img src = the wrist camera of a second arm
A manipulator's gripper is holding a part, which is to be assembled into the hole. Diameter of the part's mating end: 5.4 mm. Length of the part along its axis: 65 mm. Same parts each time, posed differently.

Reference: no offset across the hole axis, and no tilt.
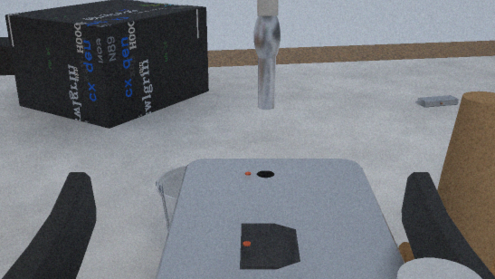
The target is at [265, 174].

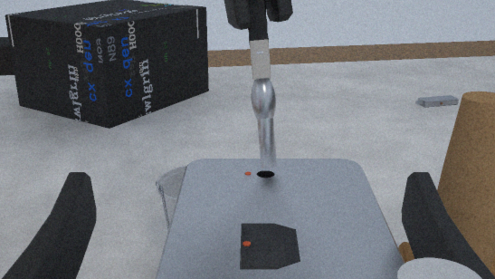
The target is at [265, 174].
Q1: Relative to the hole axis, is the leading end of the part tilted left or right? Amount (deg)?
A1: Right, 5°

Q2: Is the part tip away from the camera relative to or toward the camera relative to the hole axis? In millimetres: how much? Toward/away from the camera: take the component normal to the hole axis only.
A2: 0 mm

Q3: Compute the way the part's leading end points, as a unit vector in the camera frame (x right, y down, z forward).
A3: [0.08, 1.00, 0.05]

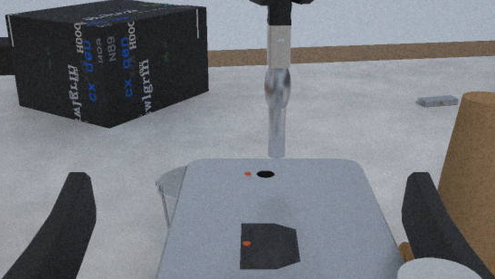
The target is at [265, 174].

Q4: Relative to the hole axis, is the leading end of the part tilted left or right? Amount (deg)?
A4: 0°

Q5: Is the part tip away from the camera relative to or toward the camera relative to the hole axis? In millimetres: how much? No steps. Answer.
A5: Toward, 6 mm

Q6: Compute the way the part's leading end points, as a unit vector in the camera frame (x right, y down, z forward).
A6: [0.00, 0.92, 0.39]

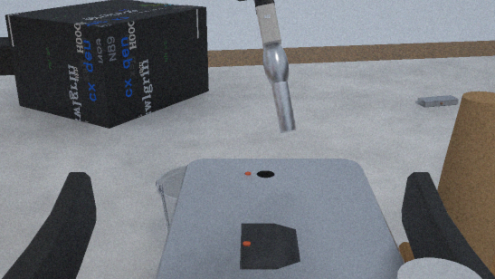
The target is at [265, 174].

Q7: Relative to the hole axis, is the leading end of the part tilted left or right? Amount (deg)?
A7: Right, 12°

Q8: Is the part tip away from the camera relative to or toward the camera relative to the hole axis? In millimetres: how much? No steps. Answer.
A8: Away, 2 mm

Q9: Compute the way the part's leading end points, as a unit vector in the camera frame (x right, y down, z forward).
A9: [0.18, 0.98, -0.04]

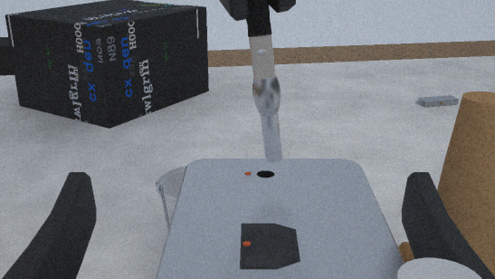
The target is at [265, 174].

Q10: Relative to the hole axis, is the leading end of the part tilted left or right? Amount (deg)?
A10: Right, 6°

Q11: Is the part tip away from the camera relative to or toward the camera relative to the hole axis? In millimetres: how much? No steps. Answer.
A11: Toward, 10 mm

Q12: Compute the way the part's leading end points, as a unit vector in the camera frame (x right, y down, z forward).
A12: [0.12, 0.84, 0.53]

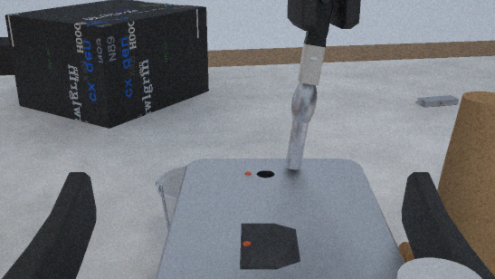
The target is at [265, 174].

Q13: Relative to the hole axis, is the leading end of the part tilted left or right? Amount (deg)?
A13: Left, 8°

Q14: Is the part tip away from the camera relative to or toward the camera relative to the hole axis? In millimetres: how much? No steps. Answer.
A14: Away, 4 mm

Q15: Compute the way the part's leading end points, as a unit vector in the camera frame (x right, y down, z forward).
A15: [-0.15, 0.96, 0.25]

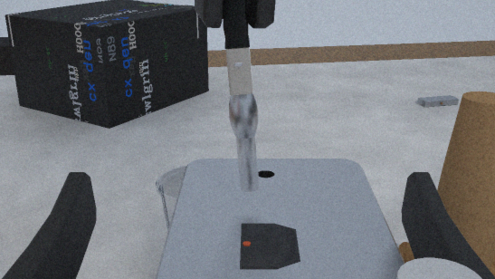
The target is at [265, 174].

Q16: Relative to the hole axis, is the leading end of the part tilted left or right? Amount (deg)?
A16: Right, 5°

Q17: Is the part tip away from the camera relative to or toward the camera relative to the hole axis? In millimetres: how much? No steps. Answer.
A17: Toward, 24 mm

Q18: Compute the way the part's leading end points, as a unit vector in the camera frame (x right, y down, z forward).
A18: [0.08, 0.93, 0.35]

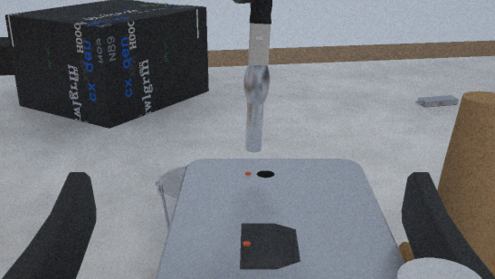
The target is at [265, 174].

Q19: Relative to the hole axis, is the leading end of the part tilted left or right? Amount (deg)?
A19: Left, 3°

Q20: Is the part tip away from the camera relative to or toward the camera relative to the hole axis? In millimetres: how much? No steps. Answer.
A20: Toward, 1 mm

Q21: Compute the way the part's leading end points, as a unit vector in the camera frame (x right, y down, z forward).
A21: [-0.05, 0.92, 0.40]
